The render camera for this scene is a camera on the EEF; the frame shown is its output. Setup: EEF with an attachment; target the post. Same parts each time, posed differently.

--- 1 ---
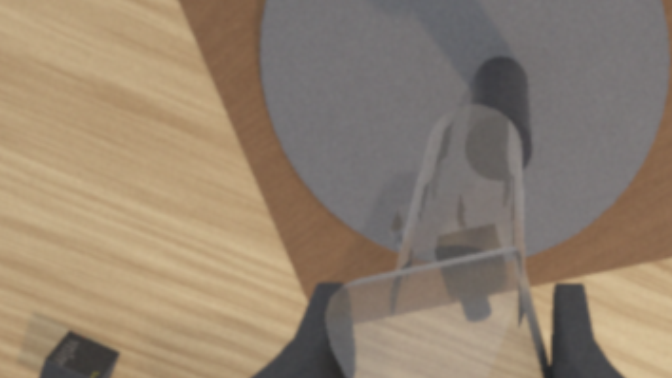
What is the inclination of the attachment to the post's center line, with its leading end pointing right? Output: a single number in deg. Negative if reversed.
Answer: 0
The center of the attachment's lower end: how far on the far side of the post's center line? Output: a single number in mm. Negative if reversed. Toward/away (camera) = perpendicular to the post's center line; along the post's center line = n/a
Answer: 0.6
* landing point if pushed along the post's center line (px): (474, 149)
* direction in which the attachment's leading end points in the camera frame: [0.03, -0.58, 0.82]

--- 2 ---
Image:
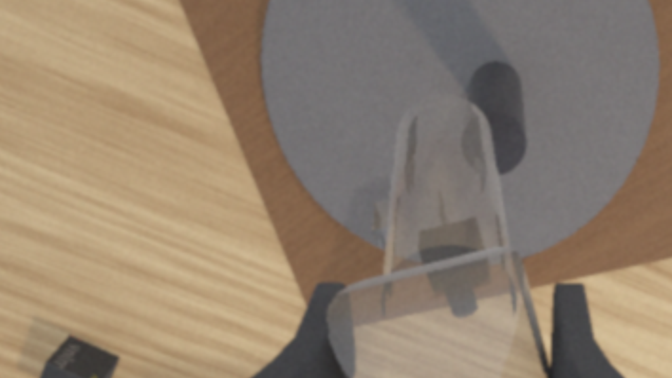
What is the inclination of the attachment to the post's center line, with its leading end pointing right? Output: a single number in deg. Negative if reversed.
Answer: -5
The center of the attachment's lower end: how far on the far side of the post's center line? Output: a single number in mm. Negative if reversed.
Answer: -1.8
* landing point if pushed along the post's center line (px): (446, 131)
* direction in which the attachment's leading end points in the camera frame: [-0.05, -0.60, 0.79]

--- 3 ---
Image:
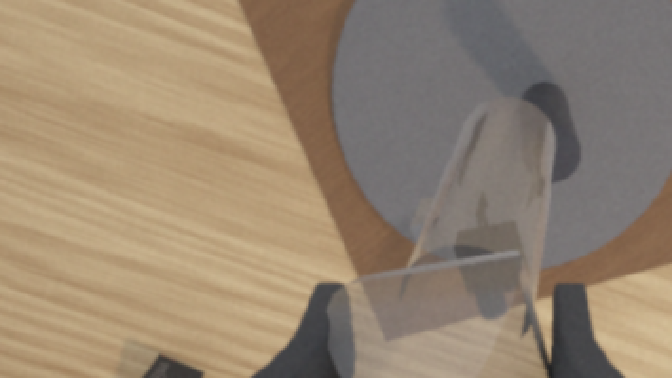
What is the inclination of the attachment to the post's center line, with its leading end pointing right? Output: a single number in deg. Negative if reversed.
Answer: 7
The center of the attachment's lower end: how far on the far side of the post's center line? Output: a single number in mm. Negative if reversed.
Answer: -13.7
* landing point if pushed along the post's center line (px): (507, 110)
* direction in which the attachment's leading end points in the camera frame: [0.13, -0.60, 0.79]

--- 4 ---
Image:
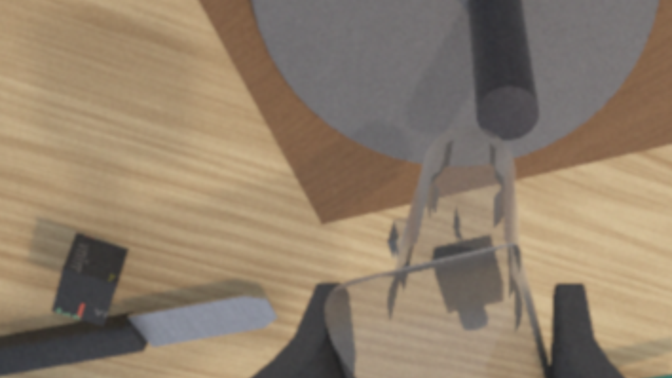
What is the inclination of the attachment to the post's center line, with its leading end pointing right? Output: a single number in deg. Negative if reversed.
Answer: 2
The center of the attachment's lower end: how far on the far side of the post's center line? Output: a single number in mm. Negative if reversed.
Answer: 2.0
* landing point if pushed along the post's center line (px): (466, 125)
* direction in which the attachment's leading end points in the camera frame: [0.02, -0.52, 0.85]

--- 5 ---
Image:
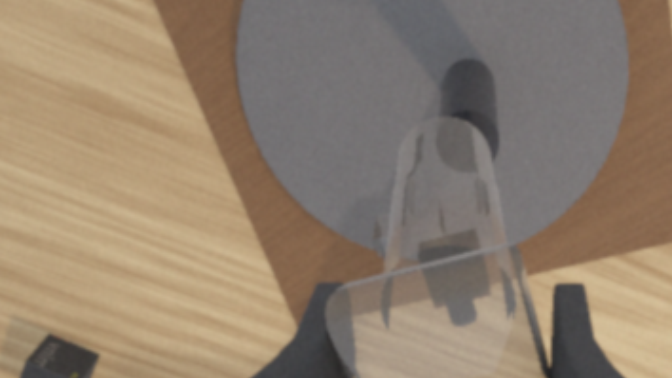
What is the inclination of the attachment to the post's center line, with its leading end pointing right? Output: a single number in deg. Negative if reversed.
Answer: -2
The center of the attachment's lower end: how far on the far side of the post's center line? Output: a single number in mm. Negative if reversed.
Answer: 1.4
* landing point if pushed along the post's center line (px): (446, 146)
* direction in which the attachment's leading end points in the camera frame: [-0.05, -0.55, 0.84]
